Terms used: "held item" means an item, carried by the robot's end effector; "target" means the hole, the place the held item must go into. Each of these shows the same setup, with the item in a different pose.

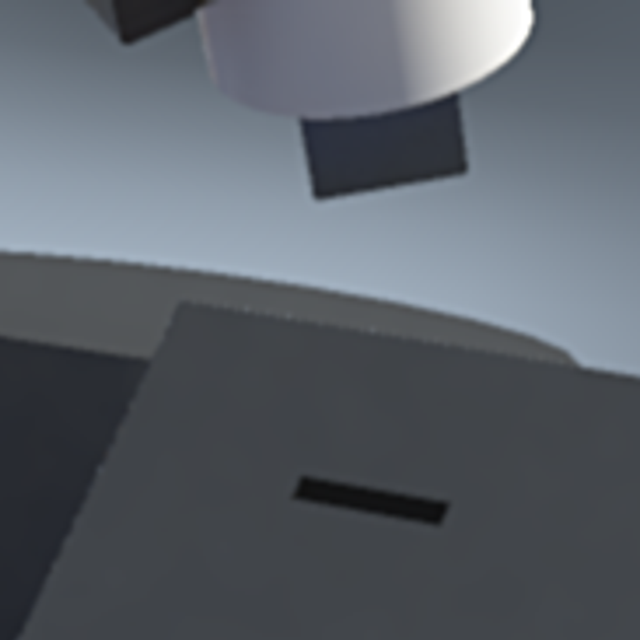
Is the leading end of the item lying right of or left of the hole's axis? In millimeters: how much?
right, 5.8 mm
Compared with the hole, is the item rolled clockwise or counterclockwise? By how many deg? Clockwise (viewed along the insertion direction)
counterclockwise, 26°
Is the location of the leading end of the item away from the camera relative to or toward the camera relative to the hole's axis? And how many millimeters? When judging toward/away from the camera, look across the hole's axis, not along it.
away, 11.1 mm
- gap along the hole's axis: 25.6 mm

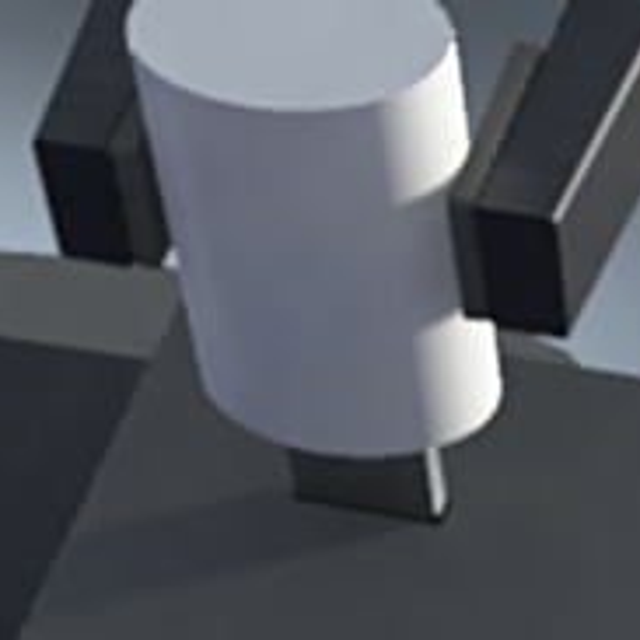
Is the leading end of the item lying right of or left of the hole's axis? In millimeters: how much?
0.0 mm
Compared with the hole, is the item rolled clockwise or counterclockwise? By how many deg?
0°
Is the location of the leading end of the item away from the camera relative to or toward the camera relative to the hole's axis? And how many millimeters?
0.0 mm
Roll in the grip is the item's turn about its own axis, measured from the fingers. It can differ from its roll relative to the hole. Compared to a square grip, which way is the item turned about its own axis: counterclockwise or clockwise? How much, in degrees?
0°
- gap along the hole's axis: 0.1 mm

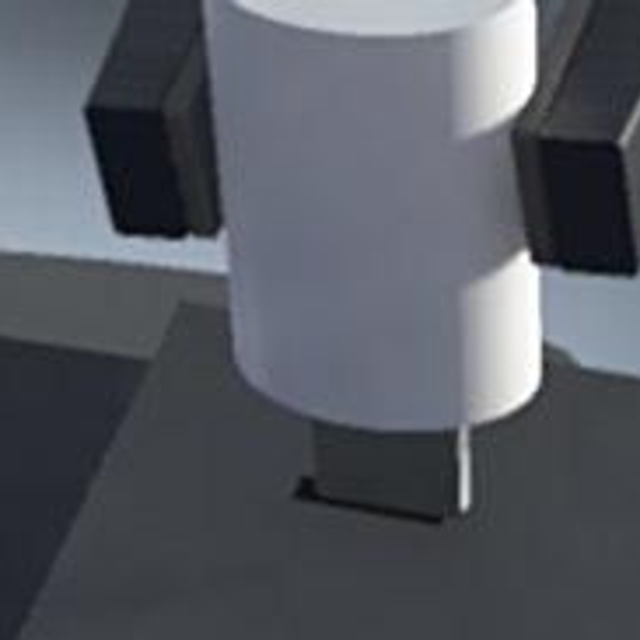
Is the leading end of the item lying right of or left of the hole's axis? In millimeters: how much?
right, 1.9 mm
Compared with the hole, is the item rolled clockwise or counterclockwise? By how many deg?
counterclockwise, 2°
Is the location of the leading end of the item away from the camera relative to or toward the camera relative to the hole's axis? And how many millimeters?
toward, 2.3 mm
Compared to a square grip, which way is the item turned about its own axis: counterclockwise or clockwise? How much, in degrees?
0°
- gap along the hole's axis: 2.2 mm

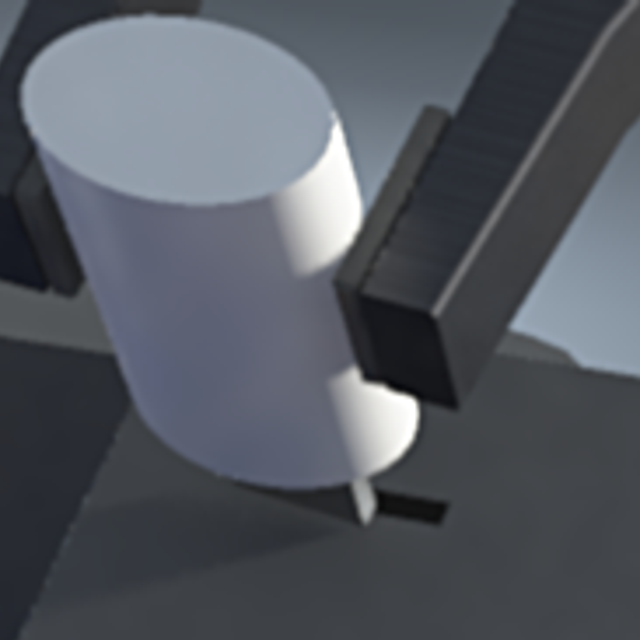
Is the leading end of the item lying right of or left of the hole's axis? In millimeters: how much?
left, 5.4 mm
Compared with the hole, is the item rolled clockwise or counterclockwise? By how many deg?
clockwise, 8°
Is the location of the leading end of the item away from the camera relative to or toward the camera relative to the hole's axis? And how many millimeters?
away, 1.4 mm
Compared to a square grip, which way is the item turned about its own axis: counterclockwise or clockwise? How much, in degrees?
clockwise, 1°
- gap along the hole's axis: 0.4 mm

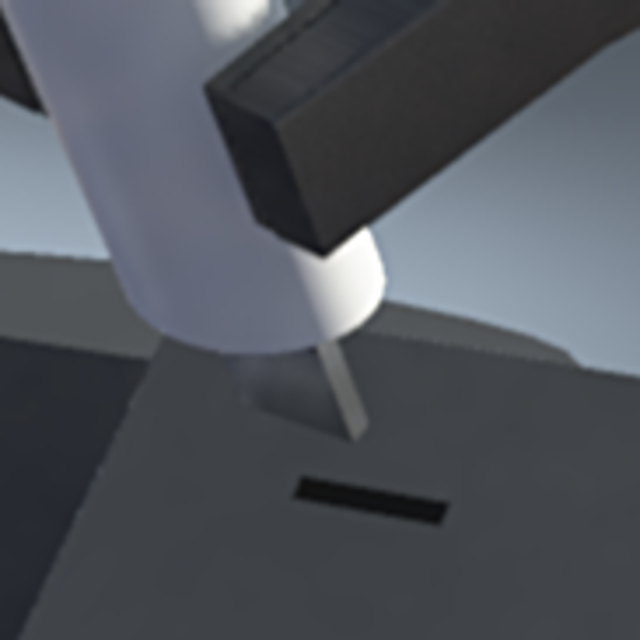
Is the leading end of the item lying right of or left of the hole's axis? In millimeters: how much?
left, 4.0 mm
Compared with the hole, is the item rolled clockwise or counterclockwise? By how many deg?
clockwise, 19°
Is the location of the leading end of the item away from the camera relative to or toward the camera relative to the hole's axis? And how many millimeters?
toward, 0.3 mm
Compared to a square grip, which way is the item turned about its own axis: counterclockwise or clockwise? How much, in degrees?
counterclockwise, 8°
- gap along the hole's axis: 12.2 mm

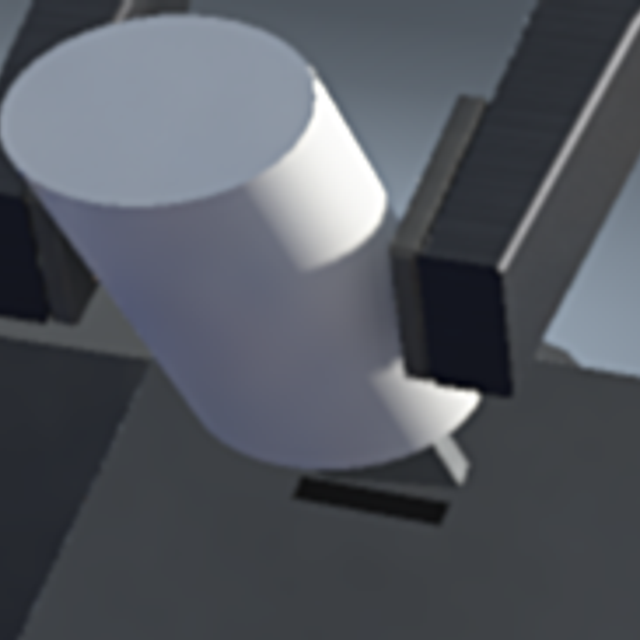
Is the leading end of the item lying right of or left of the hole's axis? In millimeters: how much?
right, 2.4 mm
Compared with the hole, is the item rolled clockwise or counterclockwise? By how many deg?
counterclockwise, 1°
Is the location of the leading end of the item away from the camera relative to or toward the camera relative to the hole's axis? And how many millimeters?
toward, 4.1 mm
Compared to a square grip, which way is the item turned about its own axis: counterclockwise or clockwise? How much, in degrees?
counterclockwise, 1°
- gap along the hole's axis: 7.7 mm

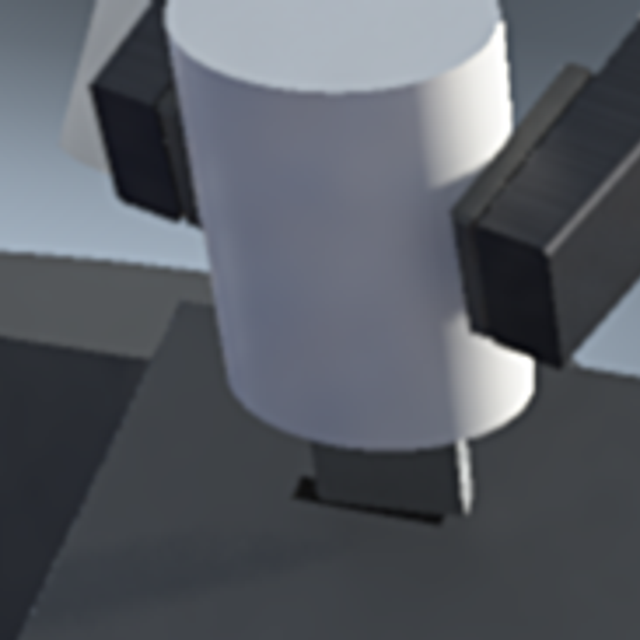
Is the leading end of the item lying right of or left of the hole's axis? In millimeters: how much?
right, 2.0 mm
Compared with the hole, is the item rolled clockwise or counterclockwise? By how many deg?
counterclockwise, 5°
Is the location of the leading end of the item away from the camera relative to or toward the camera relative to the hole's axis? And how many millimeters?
toward, 1.5 mm
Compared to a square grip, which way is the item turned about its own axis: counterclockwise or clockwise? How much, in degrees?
counterclockwise, 19°
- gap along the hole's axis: 1.3 mm

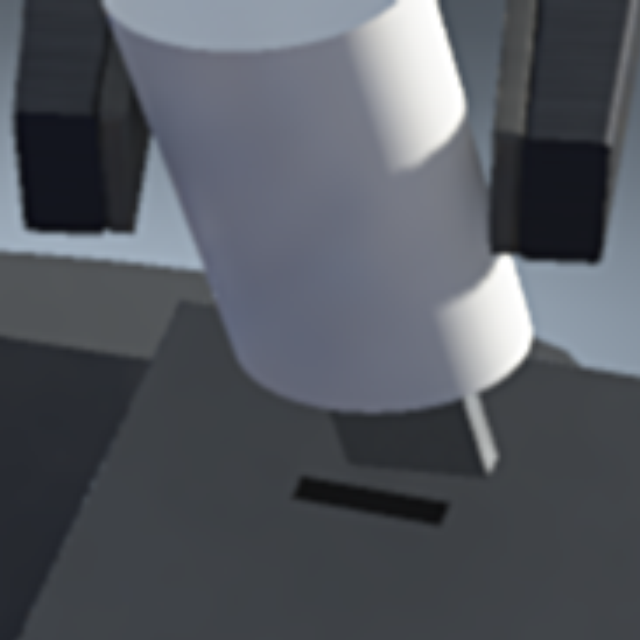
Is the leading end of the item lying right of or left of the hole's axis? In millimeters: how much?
right, 4.8 mm
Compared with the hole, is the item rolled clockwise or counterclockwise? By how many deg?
0°
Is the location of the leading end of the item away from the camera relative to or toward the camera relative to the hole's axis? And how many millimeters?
toward, 2.3 mm
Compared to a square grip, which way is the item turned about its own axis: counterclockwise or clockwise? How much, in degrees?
clockwise, 14°
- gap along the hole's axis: 6.2 mm
